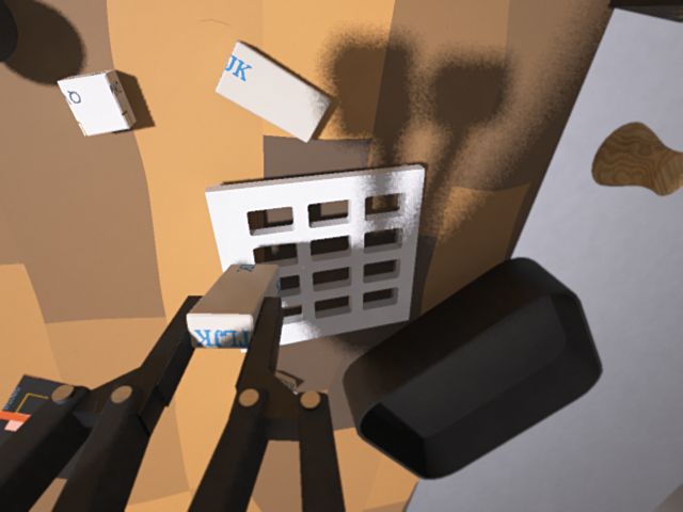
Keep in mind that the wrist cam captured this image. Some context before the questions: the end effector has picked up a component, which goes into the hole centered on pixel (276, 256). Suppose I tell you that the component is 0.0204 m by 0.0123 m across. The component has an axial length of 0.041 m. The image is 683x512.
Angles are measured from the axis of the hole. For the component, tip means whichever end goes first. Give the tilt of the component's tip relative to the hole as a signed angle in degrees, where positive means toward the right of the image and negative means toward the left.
+16.2°

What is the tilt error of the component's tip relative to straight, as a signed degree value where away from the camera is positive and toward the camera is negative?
+13.2°

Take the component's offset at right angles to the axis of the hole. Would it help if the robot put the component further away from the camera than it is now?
Yes

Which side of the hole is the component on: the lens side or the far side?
the lens side

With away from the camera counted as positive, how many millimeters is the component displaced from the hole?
-7.5 mm

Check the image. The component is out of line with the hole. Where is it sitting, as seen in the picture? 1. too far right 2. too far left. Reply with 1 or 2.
2
